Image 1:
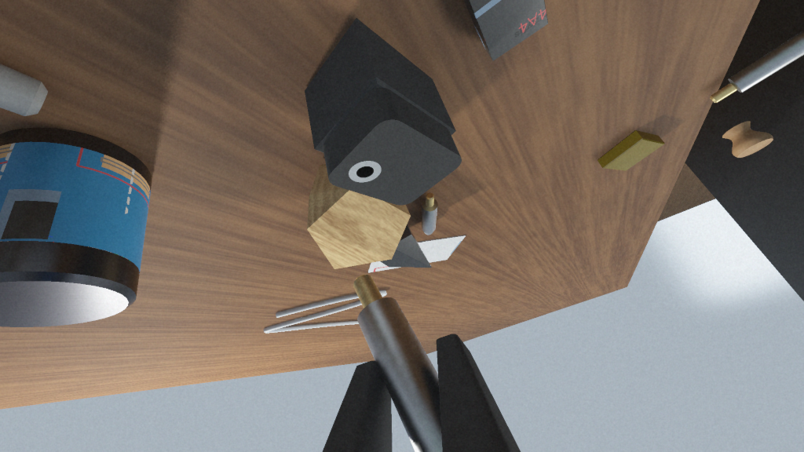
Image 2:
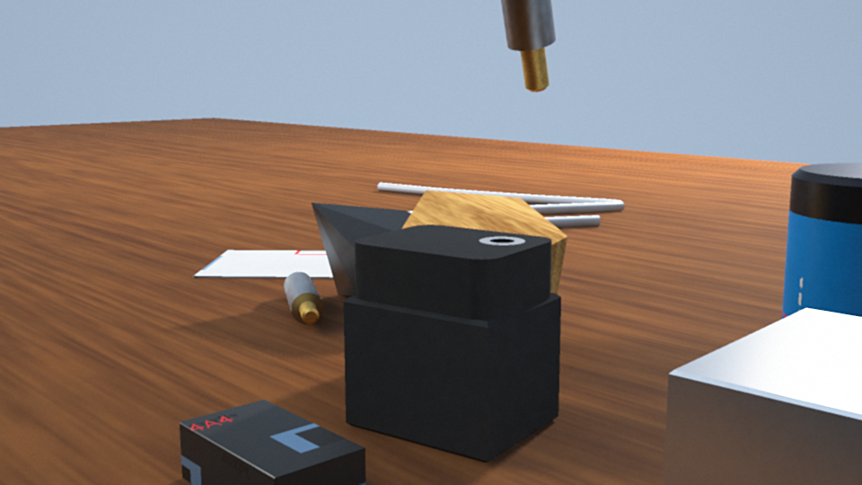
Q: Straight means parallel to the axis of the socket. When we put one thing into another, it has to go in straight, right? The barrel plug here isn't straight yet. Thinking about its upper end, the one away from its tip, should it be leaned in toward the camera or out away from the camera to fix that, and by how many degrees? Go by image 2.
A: Out away from the camera, 19.0 degrees.

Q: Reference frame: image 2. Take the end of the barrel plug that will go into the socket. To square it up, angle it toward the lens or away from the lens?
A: Toward the lens

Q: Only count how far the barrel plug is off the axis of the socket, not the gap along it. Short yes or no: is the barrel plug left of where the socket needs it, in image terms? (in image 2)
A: No

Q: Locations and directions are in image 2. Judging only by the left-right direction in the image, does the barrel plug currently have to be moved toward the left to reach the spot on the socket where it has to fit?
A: Yes

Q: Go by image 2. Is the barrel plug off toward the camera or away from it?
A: away

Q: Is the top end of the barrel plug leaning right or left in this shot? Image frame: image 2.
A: Left.

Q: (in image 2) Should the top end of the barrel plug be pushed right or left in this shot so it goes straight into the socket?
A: Right.
